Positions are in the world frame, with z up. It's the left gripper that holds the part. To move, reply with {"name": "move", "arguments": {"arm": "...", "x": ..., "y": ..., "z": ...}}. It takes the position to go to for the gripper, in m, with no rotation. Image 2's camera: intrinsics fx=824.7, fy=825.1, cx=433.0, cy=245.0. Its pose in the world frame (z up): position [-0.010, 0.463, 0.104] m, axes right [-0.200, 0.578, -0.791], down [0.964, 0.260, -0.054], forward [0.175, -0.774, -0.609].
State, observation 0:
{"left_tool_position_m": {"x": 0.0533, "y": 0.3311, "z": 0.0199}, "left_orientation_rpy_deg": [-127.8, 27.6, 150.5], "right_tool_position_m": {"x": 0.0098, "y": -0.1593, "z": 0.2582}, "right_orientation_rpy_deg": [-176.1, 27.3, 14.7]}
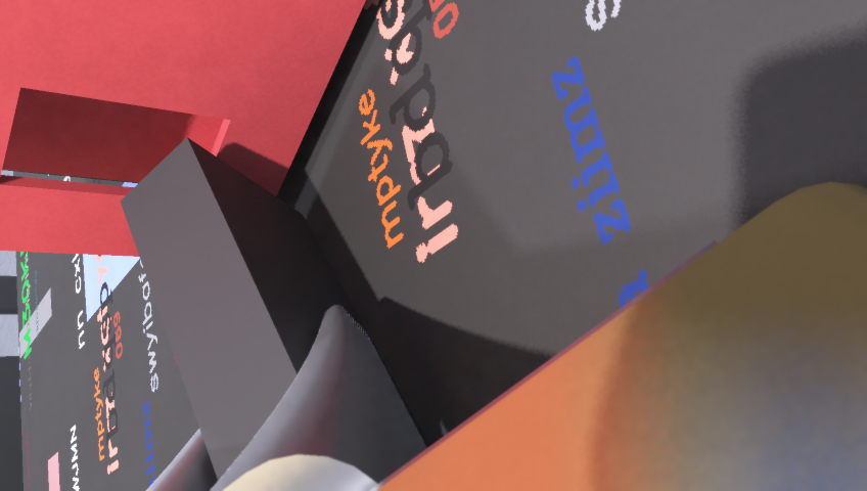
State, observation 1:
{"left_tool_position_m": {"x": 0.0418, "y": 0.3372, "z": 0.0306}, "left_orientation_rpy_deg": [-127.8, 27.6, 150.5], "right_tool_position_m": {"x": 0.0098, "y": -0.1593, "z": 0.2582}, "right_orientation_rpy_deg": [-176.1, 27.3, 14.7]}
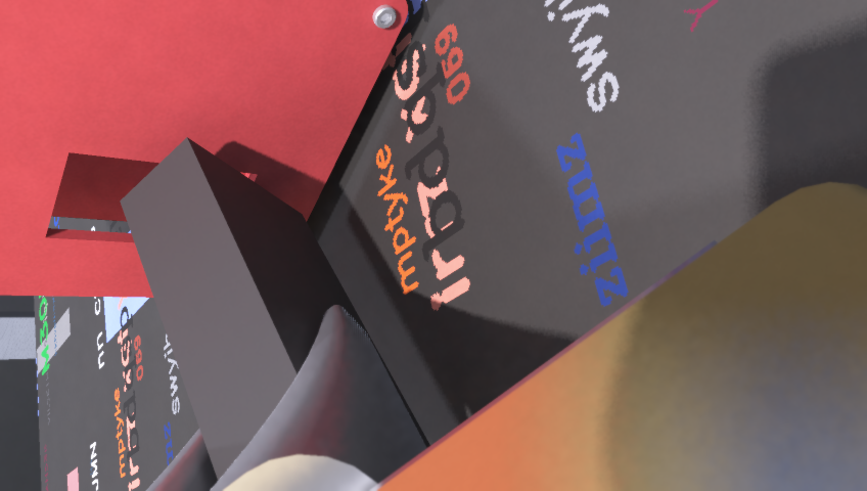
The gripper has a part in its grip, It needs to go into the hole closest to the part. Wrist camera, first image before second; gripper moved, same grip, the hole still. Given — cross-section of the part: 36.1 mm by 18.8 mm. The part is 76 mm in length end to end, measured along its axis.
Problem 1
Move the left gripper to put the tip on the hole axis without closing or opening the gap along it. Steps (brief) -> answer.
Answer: Now at {"x": 0.0418, "y": 0.3372, "z": 0.0306}
Move by {"x": 0.0064, "y": -0.0033, "z": 0.0095}
x: 0.0418 + 0.0064 = 0.0482
y: 0.3372 - 0.0033 = 0.3339
z: 0.0306 + 0.0095 = 0.0401
Answer: {"name": "move", "arguments": {"arm": "left", "x": 0.0482, "y": 0.3339, "z": 0.0401}}
